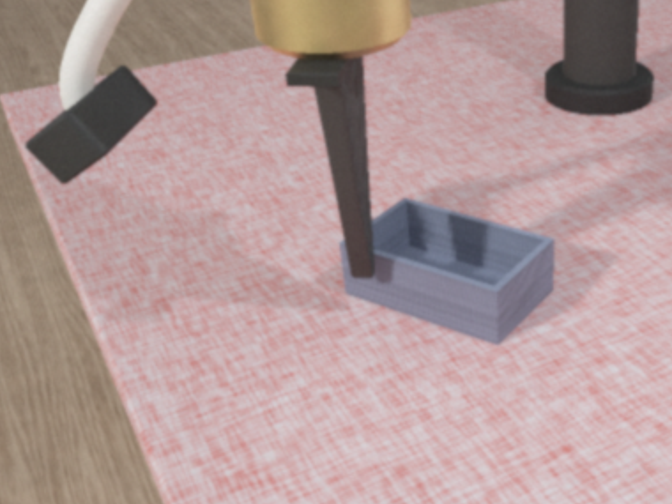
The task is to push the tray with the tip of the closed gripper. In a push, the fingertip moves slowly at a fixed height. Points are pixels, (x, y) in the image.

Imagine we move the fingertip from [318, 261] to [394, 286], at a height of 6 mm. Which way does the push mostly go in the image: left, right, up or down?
right

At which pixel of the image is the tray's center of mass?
[448, 272]

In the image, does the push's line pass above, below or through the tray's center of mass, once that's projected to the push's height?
Below it

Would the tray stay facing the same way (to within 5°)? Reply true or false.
false
